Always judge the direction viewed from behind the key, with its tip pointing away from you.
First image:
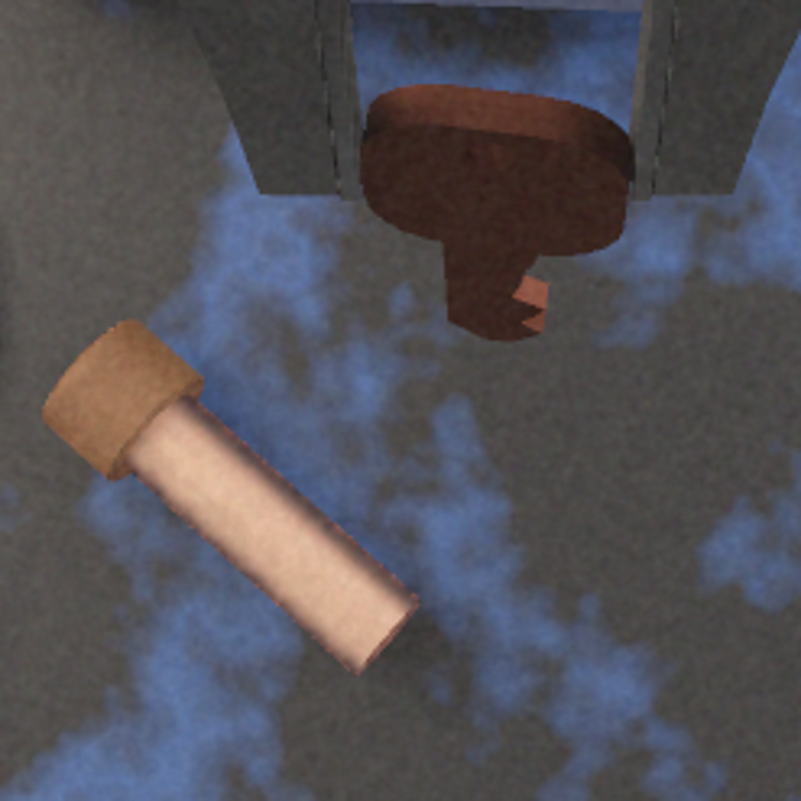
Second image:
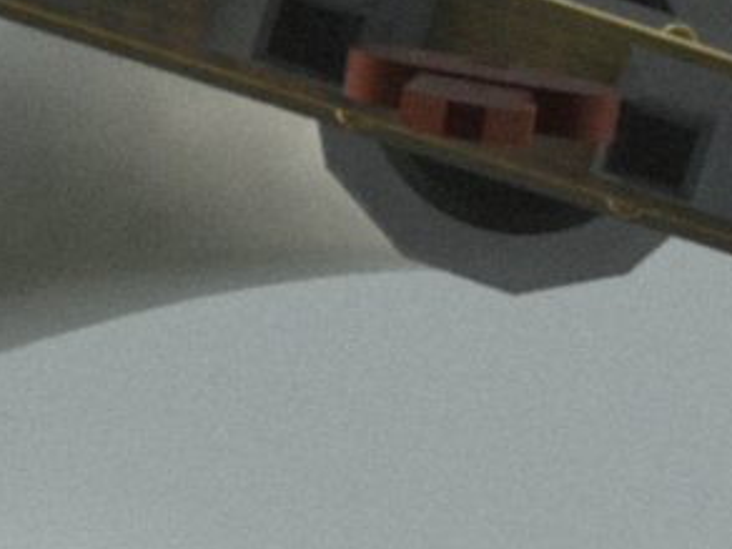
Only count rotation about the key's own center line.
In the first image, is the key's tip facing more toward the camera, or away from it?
away
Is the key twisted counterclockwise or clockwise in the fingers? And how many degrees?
8 deg clockwise
